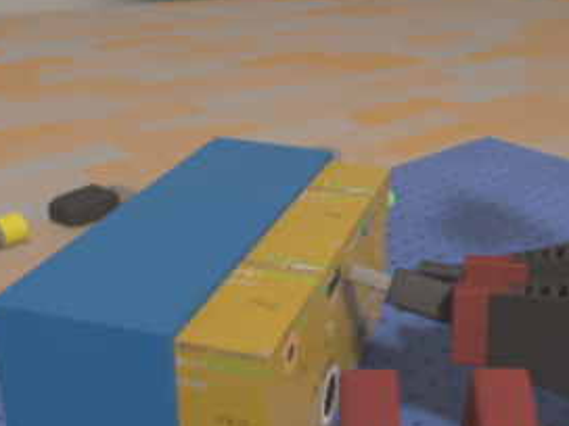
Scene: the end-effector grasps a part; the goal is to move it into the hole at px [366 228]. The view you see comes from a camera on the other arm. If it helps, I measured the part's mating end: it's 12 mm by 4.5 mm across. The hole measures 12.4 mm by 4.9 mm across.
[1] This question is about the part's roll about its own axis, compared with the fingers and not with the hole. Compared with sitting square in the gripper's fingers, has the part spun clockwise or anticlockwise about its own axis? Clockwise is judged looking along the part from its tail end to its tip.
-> Clockwise
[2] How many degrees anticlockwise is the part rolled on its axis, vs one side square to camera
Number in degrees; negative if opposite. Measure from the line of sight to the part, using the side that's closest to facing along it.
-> -3
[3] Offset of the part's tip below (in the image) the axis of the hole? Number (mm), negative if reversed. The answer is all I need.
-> 13.3
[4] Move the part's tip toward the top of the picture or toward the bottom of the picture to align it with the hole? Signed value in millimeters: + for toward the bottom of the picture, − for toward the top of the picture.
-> -13.3
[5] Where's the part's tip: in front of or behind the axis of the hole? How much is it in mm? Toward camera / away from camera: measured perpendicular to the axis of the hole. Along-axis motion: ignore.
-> Hard to tell from this view: probably between 32.0 mm in front and 18.0 mm in front. A closer look or another angle would help.
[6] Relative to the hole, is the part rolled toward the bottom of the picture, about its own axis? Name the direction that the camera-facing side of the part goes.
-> No
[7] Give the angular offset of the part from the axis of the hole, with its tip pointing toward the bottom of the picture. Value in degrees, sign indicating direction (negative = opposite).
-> -10
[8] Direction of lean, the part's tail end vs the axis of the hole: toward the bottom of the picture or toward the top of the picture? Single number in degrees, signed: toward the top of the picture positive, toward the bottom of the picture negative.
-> -10
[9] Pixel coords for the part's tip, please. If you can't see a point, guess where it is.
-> (354, 273)
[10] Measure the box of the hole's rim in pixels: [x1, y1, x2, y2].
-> [361, 213, 371, 244]
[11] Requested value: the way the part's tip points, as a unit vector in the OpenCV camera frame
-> [-0.93, -0.31, 0.20]
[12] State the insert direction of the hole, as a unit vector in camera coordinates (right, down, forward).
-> [-0.97, -0.14, 0.18]
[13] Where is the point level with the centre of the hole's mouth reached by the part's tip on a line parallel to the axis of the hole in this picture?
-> (342, 271)
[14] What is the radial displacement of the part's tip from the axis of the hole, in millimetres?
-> 27.4
